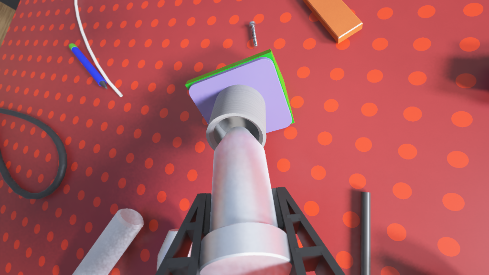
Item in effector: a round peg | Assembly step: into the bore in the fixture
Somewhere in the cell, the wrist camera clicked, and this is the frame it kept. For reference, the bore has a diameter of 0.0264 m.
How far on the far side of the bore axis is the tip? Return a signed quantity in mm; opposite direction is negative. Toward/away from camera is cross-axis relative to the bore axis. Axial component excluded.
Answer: -4

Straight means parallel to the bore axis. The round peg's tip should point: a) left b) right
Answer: b
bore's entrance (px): (235,138)
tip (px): (238,135)
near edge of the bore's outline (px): (238,119)
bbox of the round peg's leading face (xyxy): [226, 126, 249, 144]
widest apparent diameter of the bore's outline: 47 px
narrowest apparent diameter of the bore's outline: 35 px
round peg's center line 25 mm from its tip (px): (240,171)
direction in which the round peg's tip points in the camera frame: [-0.06, -0.67, 0.74]
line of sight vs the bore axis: 41 degrees
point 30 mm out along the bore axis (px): (230,180)
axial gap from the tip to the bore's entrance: 3 mm
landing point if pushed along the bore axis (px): (238,132)
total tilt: 7 degrees
